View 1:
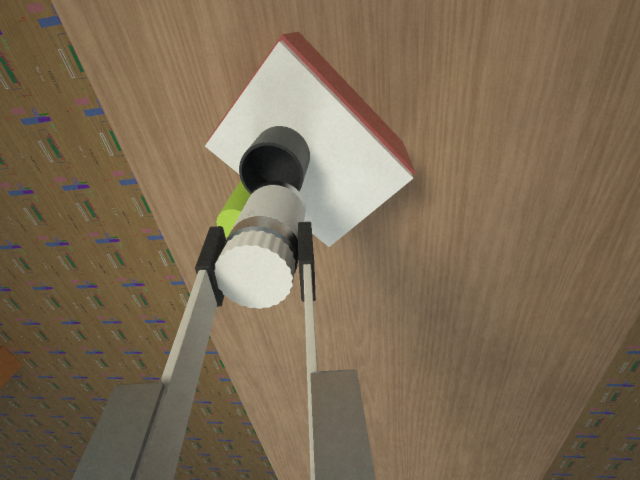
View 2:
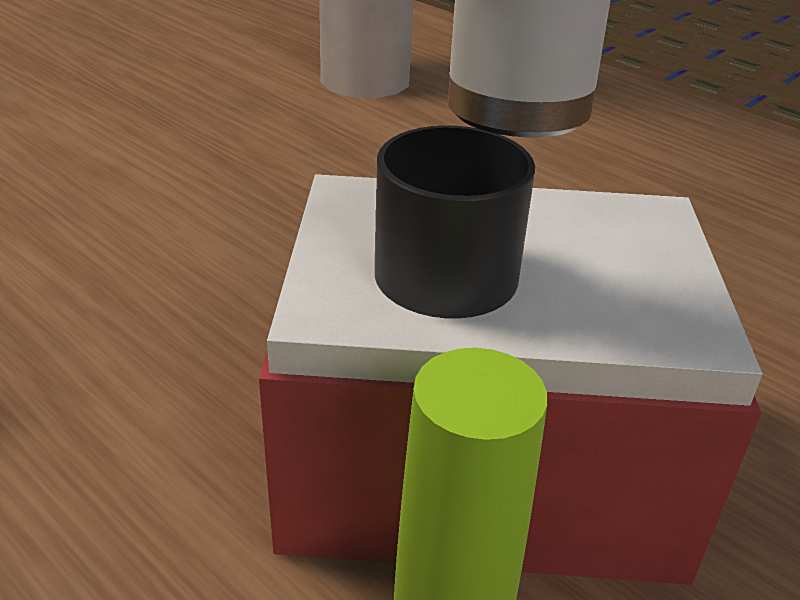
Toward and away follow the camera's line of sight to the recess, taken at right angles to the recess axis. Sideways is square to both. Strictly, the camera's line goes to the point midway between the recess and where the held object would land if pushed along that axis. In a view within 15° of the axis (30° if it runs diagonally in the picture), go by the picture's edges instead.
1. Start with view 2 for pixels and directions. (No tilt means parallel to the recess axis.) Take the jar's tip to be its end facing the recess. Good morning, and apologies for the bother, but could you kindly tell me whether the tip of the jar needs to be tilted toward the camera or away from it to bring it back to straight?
Away
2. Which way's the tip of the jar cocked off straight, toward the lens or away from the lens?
Toward
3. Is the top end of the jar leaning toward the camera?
No
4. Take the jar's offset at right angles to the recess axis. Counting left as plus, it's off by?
-14.4 mm
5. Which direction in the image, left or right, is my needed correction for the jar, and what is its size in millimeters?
Left, 14.4 mm
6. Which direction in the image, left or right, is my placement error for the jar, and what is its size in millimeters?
Right, 14.4 mm
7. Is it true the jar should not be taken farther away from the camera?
No
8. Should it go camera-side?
No.
